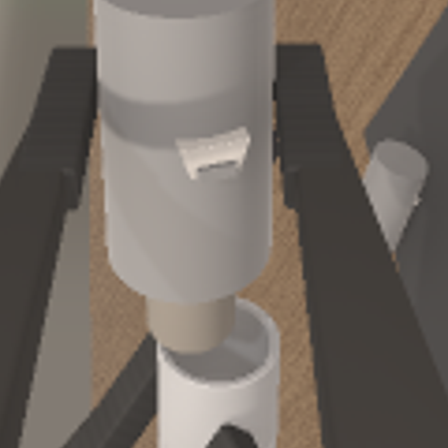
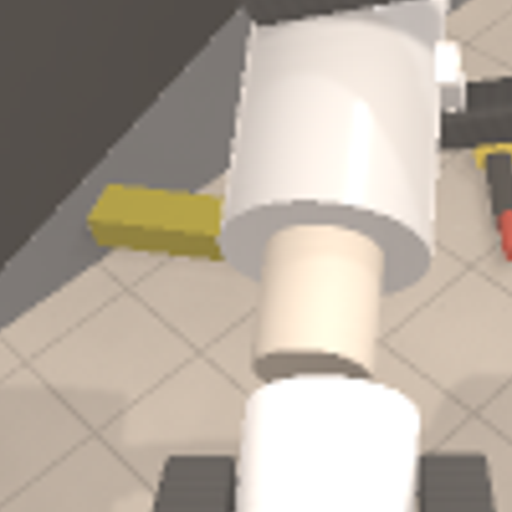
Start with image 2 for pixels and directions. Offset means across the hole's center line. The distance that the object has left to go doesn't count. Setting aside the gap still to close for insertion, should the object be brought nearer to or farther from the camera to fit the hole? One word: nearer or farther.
farther
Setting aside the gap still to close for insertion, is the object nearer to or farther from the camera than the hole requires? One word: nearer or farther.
nearer
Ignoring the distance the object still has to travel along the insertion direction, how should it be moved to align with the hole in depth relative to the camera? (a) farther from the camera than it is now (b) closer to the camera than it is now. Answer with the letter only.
a
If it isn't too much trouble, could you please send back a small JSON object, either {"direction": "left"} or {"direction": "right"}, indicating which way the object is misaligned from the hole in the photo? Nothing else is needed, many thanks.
{"direction": "left"}
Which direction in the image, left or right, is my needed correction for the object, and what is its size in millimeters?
Right, 3 mm
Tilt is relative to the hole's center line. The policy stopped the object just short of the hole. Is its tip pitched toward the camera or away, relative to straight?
Its tip is pitched away from the camera.
